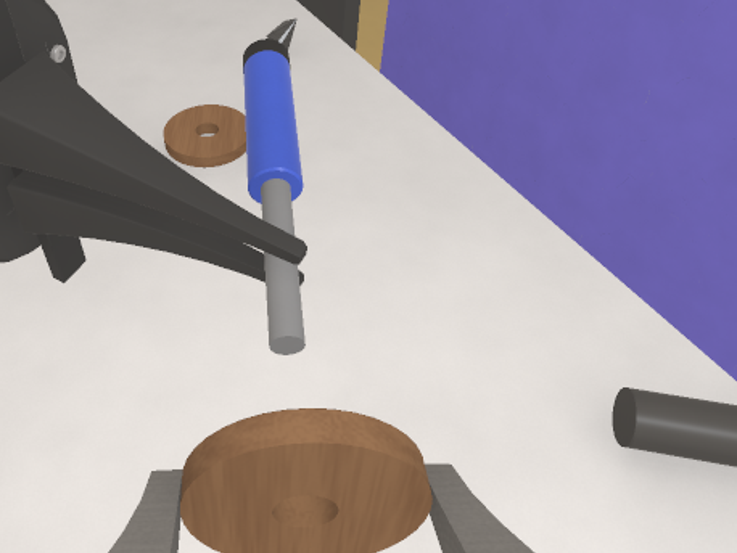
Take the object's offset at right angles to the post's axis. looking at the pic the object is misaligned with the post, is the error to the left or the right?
to the right
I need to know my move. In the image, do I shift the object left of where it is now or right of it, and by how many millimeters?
Left of it, 1.0 mm
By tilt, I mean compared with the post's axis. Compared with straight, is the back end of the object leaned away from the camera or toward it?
Toward the camera
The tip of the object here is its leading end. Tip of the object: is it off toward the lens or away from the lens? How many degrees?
Away from the lens, 9°
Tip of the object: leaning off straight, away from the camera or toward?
Away
